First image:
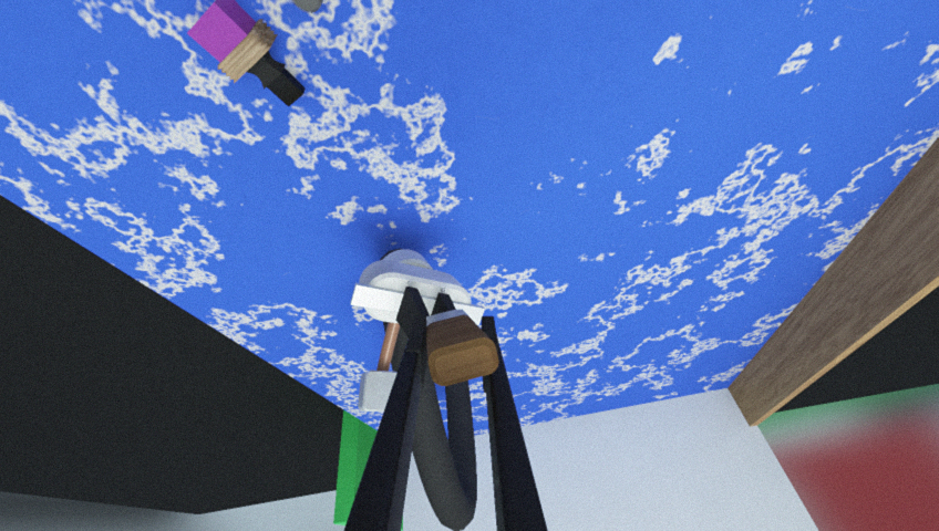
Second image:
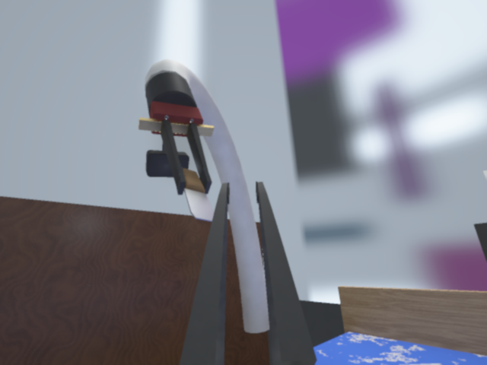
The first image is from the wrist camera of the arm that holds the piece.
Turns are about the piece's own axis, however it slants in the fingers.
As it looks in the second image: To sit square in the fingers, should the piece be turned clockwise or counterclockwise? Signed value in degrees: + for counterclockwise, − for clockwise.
13
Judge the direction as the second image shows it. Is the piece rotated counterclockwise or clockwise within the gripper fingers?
clockwise
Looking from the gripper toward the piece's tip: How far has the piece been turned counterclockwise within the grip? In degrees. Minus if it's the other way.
13
